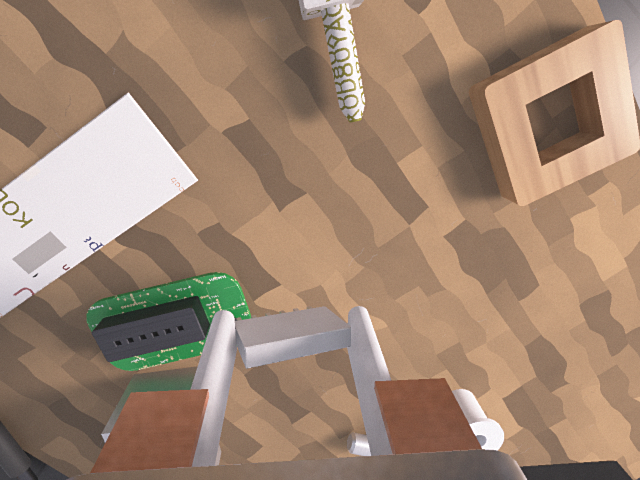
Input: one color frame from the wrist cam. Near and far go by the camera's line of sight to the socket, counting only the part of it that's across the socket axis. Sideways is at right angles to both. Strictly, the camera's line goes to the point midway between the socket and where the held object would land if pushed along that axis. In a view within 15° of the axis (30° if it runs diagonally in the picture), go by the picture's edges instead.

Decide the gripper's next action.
Tilt the held part's back end 11° to the left and 19° further from the camera, pivoting on its leading end. Roll it 14° anticlockwise, as seen from its back end. Shift the held part 40.8 mm to the left and 34.0 mm further from the camera. Then guide it straight in.
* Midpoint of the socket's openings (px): (148, 336)
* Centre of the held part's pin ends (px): (274, 313)
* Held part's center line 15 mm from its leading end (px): (286, 328)
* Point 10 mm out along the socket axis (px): (139, 352)
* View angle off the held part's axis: 24°
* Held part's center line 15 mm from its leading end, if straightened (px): (272, 339)
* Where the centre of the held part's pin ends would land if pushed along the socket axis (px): (276, 295)
